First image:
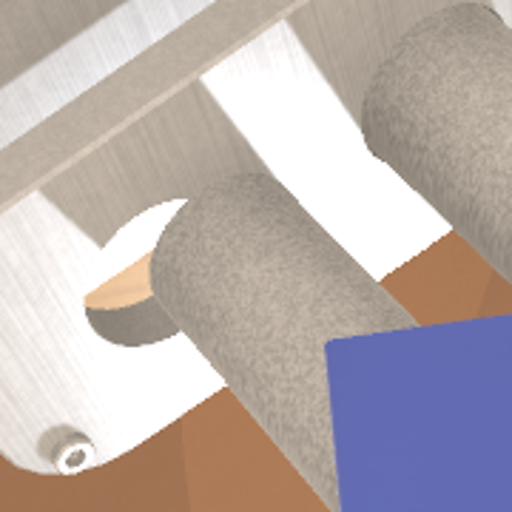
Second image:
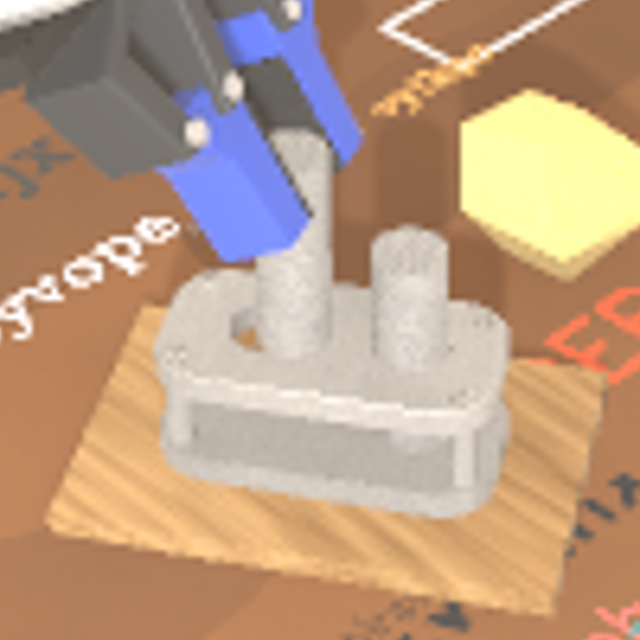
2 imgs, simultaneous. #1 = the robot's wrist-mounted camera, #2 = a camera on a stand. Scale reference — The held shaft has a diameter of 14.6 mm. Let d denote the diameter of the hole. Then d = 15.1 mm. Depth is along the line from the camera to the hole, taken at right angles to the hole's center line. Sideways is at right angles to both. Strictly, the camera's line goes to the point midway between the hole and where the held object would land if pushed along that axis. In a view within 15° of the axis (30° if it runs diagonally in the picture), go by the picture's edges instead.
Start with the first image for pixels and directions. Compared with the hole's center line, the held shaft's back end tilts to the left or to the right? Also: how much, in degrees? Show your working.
Tip at (222, 247)
10 mm back along its center line: (283, 315)
If it were straight, that would be at (282, 315)
The difference has a component of 1.3 px to the right
At about 12.32 px/mm, that's 1.3 / 12.32 = 0.1 mm
Its back end leans asin(0.1 / 10) = 1° that way, so its tip points to the left
Answer: 1 degree right
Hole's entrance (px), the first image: (162, 275)
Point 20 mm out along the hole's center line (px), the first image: (282, 421)
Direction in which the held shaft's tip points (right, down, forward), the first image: [-0.47, -0.69, 0.55]
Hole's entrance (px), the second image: (267, 327)
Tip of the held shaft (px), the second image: (294, 333)
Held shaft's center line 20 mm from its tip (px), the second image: (292, 252)
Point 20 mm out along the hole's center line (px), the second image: (263, 245)
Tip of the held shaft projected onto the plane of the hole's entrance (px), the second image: (294, 334)
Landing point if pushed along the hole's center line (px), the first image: (221, 245)
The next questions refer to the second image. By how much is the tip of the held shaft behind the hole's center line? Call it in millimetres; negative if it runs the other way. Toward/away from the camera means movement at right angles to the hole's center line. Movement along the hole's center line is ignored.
-2.6
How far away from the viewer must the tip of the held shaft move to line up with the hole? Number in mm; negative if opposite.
+2.6
